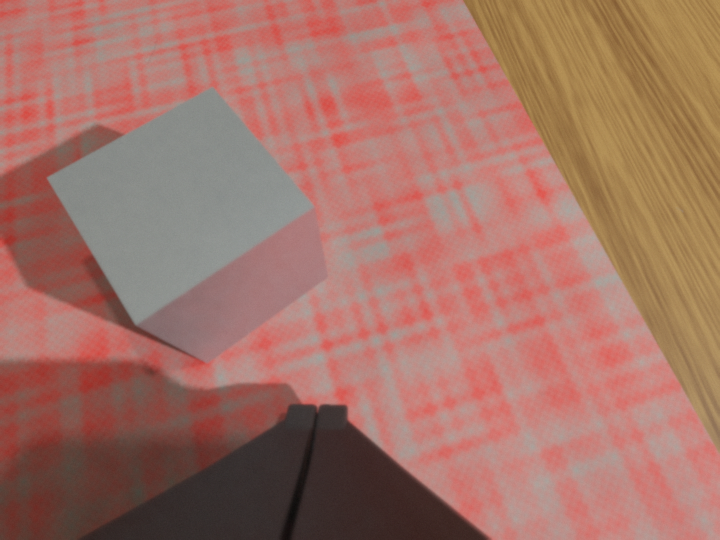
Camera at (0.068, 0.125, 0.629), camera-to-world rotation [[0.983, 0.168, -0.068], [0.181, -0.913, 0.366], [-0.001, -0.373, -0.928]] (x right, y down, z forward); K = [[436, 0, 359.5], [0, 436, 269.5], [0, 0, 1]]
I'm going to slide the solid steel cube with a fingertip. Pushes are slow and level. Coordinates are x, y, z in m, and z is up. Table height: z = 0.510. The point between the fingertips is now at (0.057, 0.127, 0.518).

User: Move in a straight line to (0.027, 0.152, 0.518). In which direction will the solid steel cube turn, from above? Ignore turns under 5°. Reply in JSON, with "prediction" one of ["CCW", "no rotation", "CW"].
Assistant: {"prediction": "CW"}

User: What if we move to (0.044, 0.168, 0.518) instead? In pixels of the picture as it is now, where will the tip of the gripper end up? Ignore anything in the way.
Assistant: (302, 264)
